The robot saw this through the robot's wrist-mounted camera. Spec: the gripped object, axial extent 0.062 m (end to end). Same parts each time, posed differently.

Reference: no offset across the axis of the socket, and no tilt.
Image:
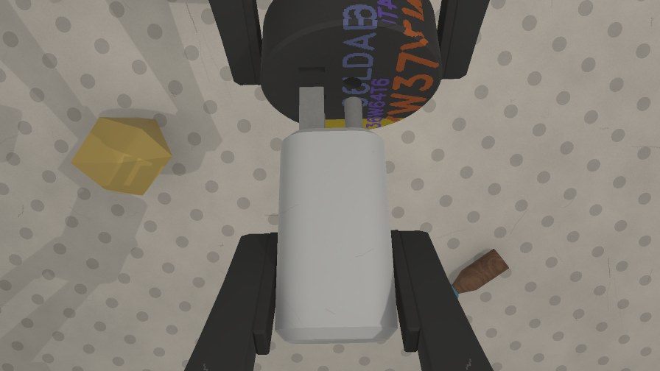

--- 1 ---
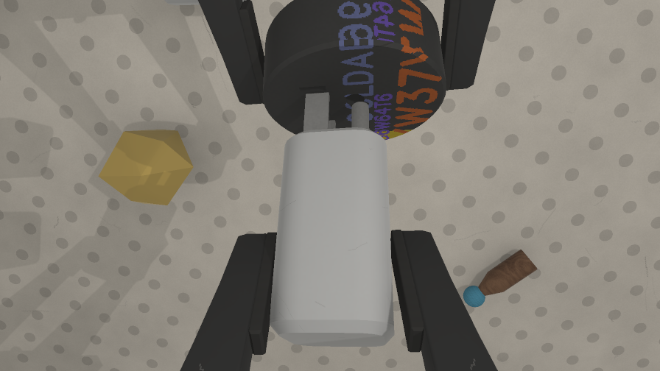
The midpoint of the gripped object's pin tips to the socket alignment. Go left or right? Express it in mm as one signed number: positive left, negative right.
1.5

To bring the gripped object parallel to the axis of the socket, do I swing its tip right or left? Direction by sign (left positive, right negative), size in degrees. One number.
2.3

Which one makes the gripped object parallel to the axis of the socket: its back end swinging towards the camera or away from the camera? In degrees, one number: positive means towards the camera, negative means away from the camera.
-5.0

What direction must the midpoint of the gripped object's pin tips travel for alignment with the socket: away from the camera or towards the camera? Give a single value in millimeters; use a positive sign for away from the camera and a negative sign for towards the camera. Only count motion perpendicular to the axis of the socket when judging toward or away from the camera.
-1.5

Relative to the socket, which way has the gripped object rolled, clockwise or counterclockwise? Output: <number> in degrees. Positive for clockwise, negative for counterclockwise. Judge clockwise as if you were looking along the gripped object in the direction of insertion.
-3.0

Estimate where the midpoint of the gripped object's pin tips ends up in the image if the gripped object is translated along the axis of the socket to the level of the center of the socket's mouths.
[339, 104]

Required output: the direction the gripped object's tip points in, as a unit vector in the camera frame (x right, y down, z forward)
[0.03, -0.89, 0.45]

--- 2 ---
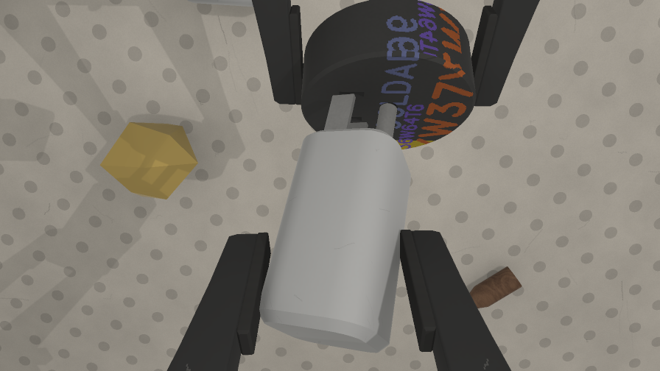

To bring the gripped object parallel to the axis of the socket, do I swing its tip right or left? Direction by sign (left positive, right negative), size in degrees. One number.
9.3

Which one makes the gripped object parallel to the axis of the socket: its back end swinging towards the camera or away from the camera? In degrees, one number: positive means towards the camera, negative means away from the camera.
-4.1

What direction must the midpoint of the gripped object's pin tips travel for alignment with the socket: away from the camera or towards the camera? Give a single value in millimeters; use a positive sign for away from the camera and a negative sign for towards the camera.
4.8

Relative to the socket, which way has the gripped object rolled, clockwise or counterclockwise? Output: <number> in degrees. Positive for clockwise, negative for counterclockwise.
-19.7

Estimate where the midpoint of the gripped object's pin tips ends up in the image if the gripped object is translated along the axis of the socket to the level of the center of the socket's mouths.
[368, 97]

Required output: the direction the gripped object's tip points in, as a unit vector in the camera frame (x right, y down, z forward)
[0.20, -0.88, 0.44]
